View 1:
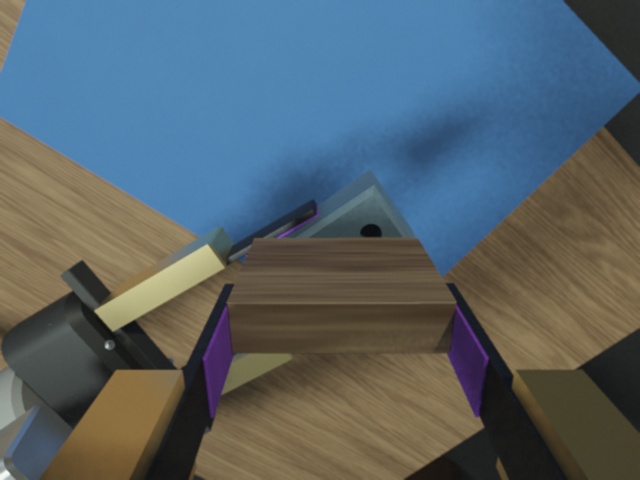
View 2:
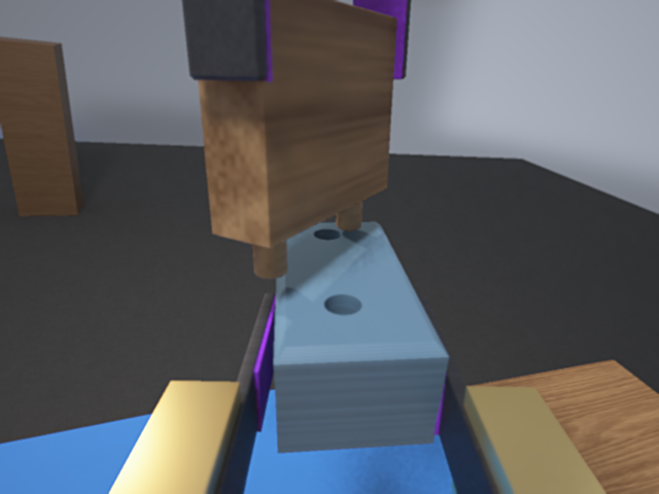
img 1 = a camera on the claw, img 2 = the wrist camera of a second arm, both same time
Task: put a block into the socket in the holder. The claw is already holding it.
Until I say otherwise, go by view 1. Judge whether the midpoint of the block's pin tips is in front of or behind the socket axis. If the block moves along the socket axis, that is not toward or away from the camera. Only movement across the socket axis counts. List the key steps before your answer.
View 1: leading end at (334, 246), socket at (330, 259)
View 2: leading end at (315, 247), socket at (333, 264)
Let g be the gap along the axis, d the offset away from view 1's camera, and s the offset to the right in view 1
s ≈ 1.6 mm
In view 1 it looks -5.8 mm out along the axis: 0.44 g + 0.9 d - 0.01 s = -5.8
In view 2 it looks 4.8 mm out along the axis: 0.89 g - 0.25 d + 0.39 s = 4.8
Solving: g = 2.5 mm, d = -7.7 mm
So: In front
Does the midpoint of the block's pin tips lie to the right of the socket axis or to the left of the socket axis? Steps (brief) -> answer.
Leading end at (334, 246), socket at (330, 259)
Gap along the axis ≈ 2.6 mm
Pushed straight in, it lands at (335, 243)
Its miss has a component of 3.8 px to the right
Scale that way ≈ 2.33 px/mm
Offset = 3.8 / 2.33 = 1.6 mm
So: Right
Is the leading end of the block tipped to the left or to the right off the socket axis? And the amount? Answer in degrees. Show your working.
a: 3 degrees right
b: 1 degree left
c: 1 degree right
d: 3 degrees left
Leading end at (334, 246)
50 mm back along its center line: (339, 306)
If it were straight, that would be at (331, 312)
The difference has a component of 7.3 px to the right
At about 3.23 px/mm, that's 7.3 / 3.23 = 2.3 mm
Its back end leans asin(2.3 / 50) = 3° that way, so its leading end points to the left
So: d
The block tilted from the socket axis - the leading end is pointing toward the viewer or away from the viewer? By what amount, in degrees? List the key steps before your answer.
If it were straight, the block would be seen about 24° from end-on
It's seen about 22° from end-on
Its back end leans 24 - 22 = 2° toward the viewer, so its leading end points away from the viewer
So: Away, 2 degrees
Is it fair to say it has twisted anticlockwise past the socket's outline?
No
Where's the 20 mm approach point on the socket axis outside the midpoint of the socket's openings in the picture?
(328, 282)
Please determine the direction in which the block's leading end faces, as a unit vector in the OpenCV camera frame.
[0.01, -0.36, 0.93]
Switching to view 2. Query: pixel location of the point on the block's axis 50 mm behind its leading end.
(314, 62)
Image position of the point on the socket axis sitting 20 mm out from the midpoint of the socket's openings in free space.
(336, 197)
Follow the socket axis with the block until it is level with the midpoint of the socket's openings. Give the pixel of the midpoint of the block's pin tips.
(315, 254)
